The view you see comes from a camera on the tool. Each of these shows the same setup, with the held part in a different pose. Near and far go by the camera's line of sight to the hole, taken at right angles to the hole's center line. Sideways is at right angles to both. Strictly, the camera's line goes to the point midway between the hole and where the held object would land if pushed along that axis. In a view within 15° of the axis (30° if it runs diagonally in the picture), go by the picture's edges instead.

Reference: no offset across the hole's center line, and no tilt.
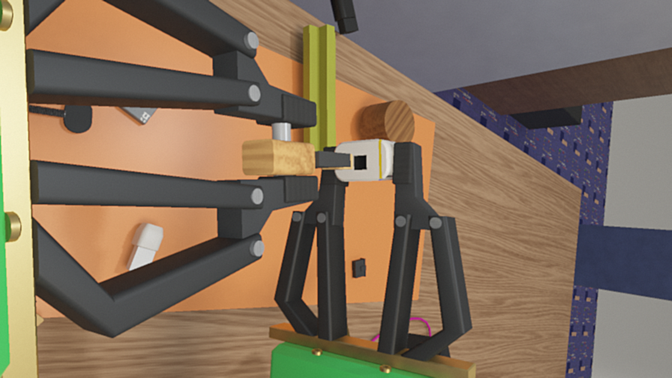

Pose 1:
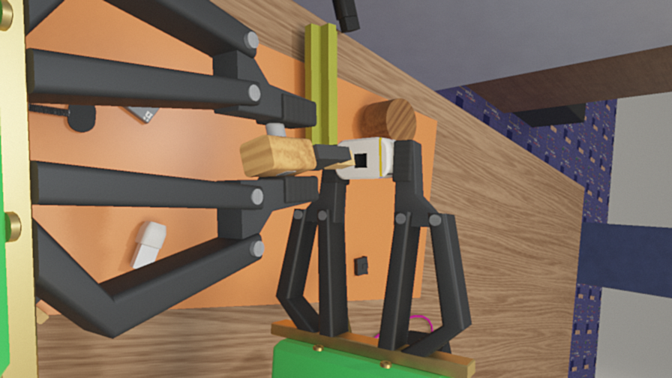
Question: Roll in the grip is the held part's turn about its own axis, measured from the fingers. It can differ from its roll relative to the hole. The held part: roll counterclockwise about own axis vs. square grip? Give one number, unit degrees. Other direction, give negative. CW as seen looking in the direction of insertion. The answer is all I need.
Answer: 14

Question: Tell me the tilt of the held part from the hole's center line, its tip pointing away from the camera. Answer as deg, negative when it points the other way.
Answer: 0

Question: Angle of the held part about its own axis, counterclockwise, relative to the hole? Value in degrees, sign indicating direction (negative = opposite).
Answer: 14
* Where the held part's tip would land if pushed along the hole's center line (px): [362, 160]

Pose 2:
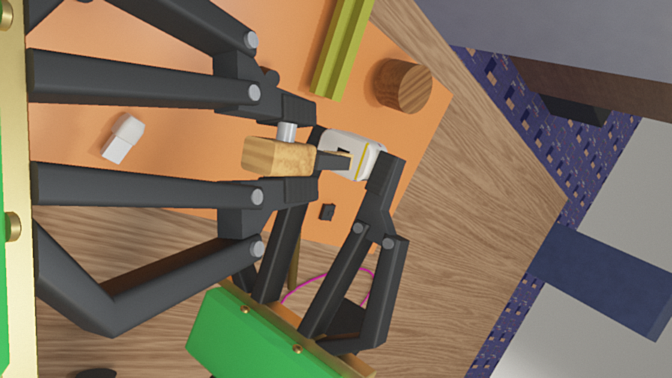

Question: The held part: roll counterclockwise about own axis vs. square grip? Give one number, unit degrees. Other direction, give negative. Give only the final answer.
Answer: -14

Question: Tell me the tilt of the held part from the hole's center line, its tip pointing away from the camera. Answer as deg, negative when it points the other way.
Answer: 0

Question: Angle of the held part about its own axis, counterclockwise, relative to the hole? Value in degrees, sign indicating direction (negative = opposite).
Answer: 8
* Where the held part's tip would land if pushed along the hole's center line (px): [352, 160]

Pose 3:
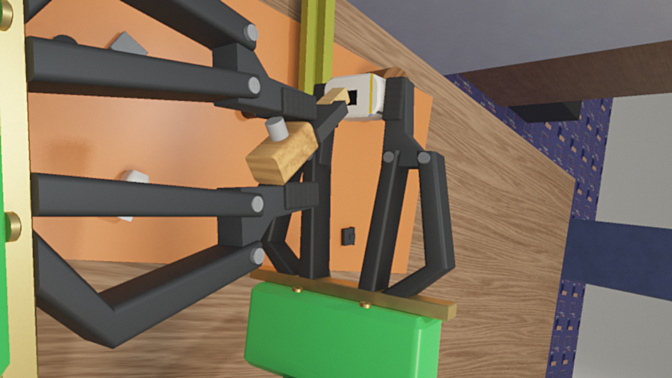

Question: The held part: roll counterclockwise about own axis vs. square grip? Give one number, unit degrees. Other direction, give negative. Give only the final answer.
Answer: -6

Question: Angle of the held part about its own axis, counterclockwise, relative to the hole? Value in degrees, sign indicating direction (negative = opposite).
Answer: -2
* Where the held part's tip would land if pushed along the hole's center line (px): [354, 97]

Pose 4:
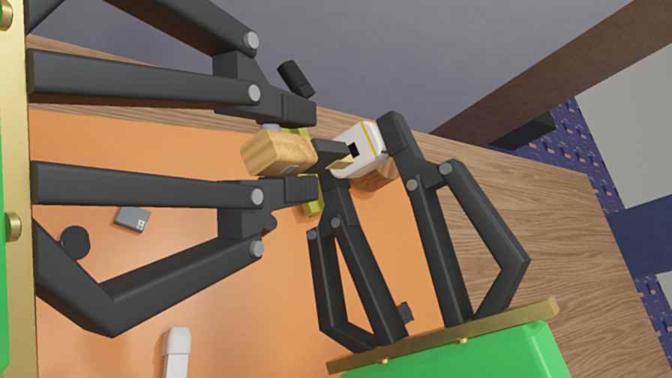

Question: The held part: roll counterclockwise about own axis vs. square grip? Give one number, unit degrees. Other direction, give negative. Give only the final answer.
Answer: 27

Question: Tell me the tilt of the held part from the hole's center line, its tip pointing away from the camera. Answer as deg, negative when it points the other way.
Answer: 0

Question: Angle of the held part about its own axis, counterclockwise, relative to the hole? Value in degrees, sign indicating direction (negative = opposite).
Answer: 3
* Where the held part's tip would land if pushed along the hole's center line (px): [354, 159]

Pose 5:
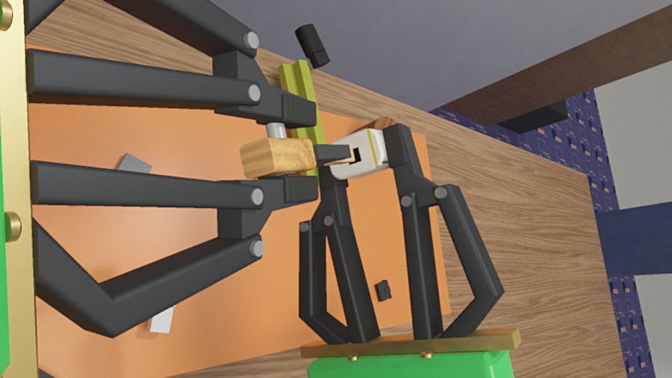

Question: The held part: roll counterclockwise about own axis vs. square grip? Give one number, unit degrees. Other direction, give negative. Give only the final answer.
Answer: 10

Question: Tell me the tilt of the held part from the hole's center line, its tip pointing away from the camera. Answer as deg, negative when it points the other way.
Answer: 0

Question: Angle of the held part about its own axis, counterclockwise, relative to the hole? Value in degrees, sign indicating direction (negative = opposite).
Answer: -4
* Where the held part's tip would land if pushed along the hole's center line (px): [359, 155]

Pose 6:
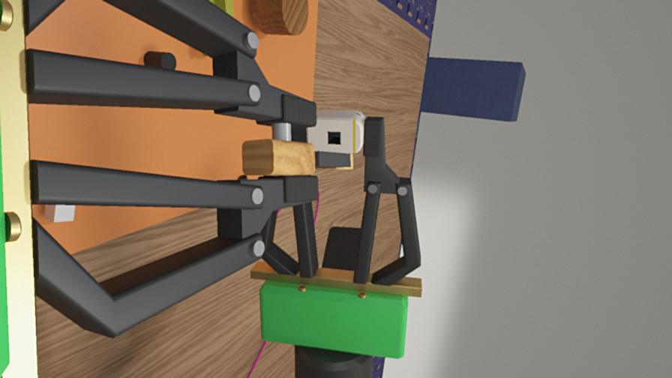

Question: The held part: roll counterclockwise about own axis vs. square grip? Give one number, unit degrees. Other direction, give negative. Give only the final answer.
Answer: 0

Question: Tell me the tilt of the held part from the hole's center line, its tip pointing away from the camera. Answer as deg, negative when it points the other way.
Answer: 10

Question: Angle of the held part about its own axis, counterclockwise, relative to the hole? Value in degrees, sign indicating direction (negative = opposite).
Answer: 9
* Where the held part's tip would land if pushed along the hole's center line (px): [357, 139]

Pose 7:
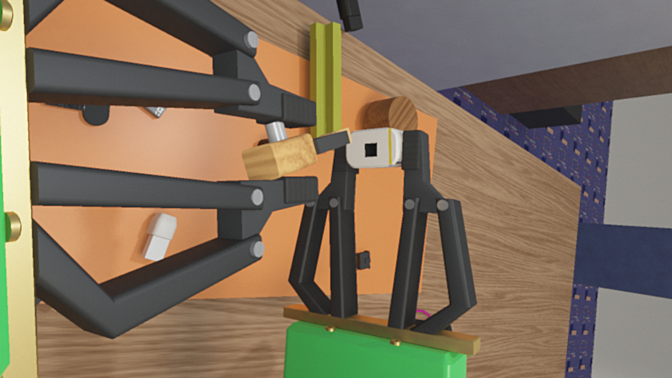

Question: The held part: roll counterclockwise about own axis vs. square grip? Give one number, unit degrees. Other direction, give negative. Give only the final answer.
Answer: 8

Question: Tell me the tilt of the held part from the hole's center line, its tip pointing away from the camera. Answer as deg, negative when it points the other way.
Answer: 3

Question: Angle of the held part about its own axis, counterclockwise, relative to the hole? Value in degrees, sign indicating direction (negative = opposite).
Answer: 7
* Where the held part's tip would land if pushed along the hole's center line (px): [371, 140]
